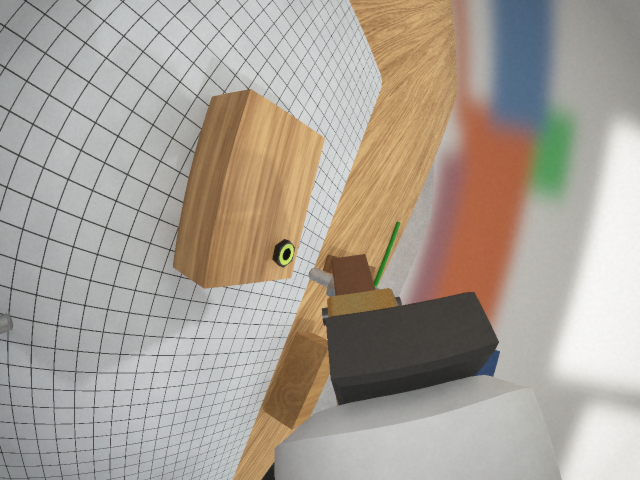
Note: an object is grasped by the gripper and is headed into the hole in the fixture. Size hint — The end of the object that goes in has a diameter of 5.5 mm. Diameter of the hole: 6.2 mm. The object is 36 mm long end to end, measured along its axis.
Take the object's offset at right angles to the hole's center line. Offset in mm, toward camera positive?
3.5 mm
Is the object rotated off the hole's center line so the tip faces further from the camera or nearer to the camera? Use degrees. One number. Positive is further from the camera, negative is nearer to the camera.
-6
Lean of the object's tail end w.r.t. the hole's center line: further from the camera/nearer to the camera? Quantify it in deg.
6° further
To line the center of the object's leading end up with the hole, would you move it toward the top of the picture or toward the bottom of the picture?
Up
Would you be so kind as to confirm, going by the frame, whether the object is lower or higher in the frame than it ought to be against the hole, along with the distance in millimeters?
Lower, 3.8 mm
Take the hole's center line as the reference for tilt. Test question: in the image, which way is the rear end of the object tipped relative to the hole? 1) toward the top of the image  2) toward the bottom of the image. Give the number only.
2
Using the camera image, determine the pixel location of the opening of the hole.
(286, 254)
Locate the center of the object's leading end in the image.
(310, 272)
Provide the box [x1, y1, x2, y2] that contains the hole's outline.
[282, 248, 290, 260]
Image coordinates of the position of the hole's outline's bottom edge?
(284, 260)
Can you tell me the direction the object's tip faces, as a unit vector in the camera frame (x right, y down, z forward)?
[-0.84, -0.35, 0.40]
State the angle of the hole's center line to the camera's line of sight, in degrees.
55
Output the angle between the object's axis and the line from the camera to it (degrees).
67
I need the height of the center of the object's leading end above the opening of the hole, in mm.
17.4
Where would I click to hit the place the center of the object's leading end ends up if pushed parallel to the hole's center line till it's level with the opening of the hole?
(279, 260)
